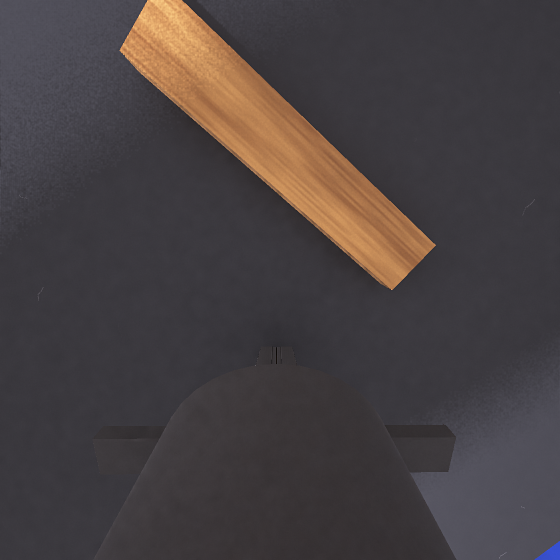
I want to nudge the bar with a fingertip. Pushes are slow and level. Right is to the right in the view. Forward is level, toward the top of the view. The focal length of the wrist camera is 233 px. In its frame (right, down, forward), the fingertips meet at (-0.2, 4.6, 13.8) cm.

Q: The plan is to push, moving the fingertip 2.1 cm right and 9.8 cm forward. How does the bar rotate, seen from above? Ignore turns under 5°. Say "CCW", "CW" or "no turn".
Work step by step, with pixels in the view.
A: The push goes from (276, 356) to (318, 179).
In the view, it goes mostly up.
The center of mass is at (291, 161).
The push's line passes right of the center of mass.
Pushing up, right of the center of mass, turns it counterclockwise.
Answer: CCW

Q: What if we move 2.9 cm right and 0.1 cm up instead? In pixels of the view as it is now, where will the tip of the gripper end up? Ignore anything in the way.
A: (325, 357)

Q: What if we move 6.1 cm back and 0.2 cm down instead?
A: (276, 437)

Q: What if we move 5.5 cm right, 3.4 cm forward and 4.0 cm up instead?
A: (415, 334)

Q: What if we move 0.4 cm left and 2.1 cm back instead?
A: (270, 387)
